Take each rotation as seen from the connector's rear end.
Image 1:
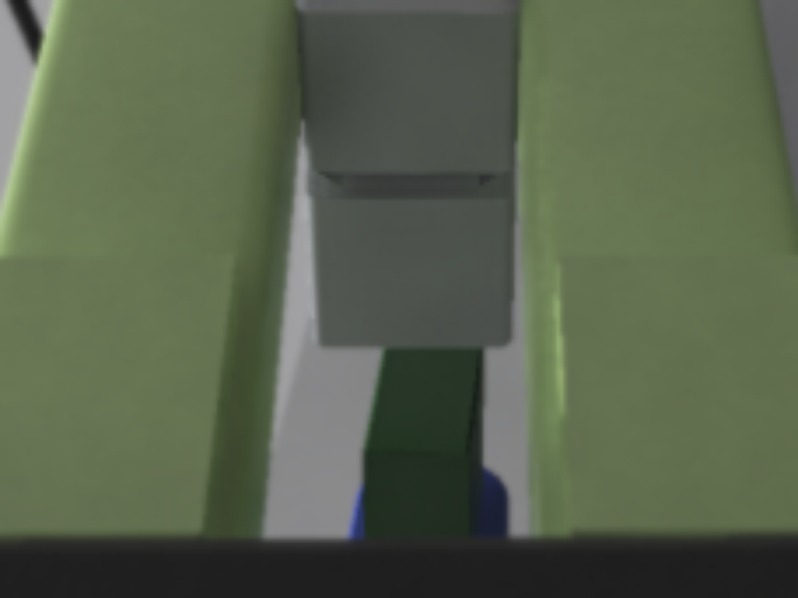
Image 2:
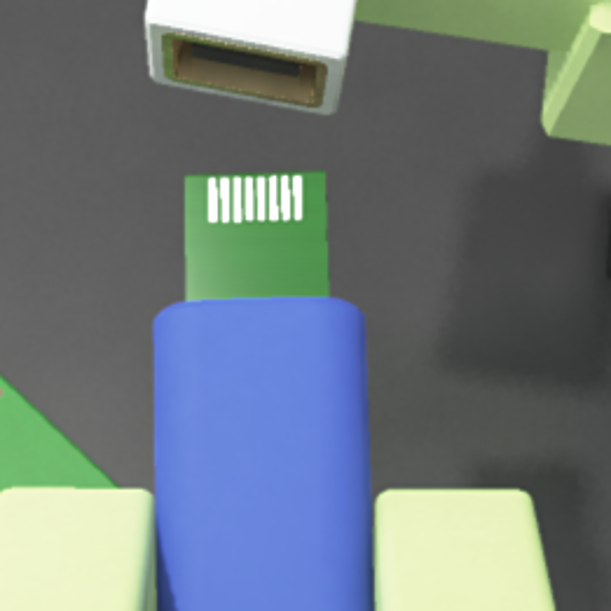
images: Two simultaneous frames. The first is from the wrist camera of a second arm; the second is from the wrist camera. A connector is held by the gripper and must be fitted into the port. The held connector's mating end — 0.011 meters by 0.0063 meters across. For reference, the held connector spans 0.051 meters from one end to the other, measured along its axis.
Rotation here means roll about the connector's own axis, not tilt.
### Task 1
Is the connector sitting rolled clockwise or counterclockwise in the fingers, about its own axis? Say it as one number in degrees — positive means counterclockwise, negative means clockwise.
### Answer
+2
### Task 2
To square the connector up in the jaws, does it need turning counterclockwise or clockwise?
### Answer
clockwise
